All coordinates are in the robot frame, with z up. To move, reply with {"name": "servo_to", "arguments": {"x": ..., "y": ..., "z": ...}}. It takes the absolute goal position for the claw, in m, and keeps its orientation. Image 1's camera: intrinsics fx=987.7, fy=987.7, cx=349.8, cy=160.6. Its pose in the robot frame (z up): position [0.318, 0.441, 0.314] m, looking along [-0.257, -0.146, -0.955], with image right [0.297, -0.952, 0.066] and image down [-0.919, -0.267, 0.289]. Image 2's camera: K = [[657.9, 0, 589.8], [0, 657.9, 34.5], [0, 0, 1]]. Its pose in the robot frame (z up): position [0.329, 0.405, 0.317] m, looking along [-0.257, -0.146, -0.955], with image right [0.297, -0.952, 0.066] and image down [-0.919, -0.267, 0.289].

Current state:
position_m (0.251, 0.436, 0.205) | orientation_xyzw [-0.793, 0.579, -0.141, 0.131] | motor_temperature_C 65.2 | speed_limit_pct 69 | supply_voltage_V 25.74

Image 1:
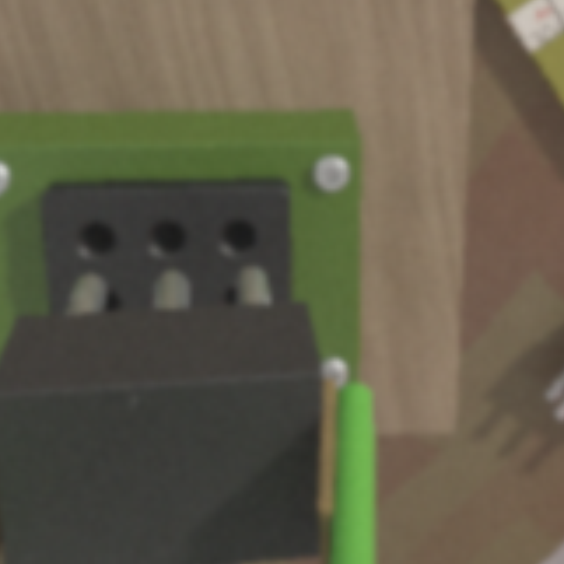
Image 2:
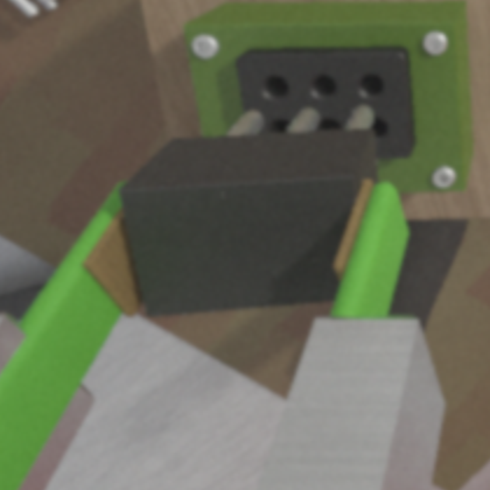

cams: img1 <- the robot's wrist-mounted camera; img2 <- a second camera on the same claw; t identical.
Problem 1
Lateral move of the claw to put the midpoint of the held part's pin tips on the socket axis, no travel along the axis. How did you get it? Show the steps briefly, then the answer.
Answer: Now at (0.251, 0.436, 0.205)
Move by (-0.001, 0.003, 0.000)
x: 0.251 - 0.001 = 0.250
y: 0.436 + 0.003 = 0.439
z: 0.205 + 0.000 = 0.205
=> {"name": "servo_to", "arguments": {"x": 0.250, "y": 0.439, "z": 0.205}}
